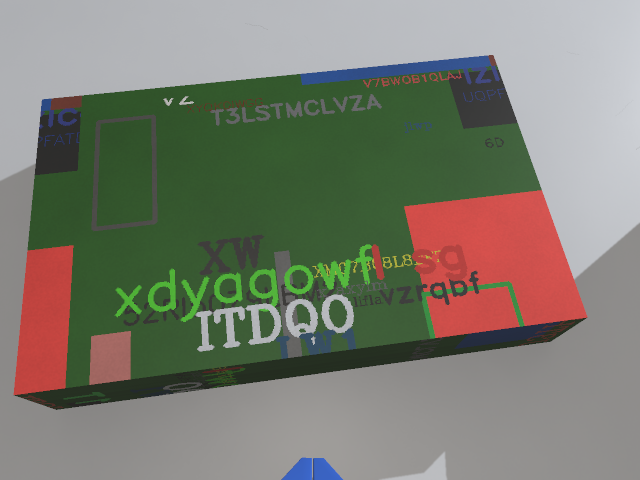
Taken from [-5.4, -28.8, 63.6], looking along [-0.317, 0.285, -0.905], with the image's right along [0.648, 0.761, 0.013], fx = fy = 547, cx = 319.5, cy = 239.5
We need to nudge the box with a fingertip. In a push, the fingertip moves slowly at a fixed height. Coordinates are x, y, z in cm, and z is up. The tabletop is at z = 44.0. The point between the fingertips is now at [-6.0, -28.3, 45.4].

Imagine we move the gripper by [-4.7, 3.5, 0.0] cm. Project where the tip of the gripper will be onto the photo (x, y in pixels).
[302, 289]

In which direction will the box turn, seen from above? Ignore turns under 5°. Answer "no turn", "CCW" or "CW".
no turn

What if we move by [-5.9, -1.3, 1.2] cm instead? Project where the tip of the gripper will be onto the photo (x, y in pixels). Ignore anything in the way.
[158, 340]

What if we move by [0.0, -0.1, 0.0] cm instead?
[309, 471]

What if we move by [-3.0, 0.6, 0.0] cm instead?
[267, 381]
